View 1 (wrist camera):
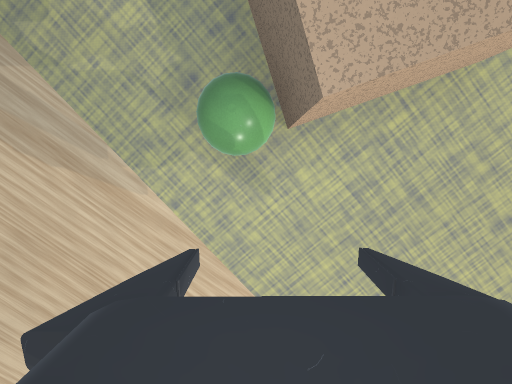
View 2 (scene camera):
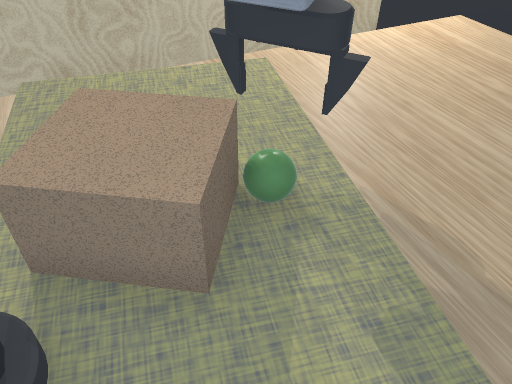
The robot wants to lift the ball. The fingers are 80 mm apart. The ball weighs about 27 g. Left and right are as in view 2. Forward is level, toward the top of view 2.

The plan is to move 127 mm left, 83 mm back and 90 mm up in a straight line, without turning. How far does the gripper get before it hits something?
All the way
